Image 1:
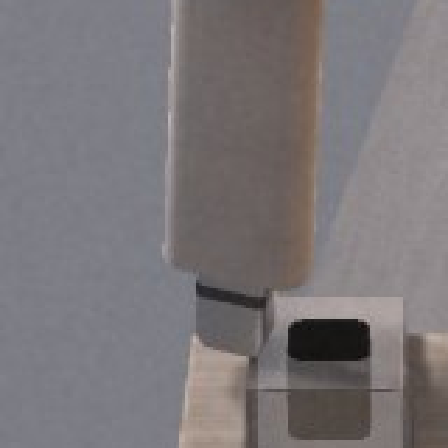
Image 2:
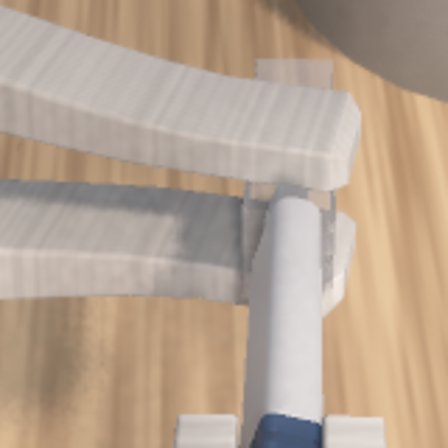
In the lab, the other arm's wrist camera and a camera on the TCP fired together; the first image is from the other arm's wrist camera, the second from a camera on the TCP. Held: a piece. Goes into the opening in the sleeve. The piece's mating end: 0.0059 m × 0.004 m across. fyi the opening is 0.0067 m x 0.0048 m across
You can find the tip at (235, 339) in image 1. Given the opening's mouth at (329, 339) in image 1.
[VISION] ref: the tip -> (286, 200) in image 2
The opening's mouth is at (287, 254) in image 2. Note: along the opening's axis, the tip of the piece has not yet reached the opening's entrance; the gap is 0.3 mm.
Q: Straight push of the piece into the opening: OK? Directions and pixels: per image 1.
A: Not yet. Tilt the piece's tail end 3° left, pivoting on its tip. Turn it 15° counterclockwise, as seen from its tail end. Shift the piece 8 mm right. Then slide it straight in.
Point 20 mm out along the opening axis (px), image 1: (329, 108)
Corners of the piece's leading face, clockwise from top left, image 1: (214, 319), (269, 332), (256, 359), (199, 345)
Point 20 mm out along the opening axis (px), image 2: (282, 385)
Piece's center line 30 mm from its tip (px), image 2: (280, 416)
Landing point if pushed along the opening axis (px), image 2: (287, 199)
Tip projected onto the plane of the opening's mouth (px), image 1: (235, 342)
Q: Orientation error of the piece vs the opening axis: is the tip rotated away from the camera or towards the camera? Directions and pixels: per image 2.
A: Towards
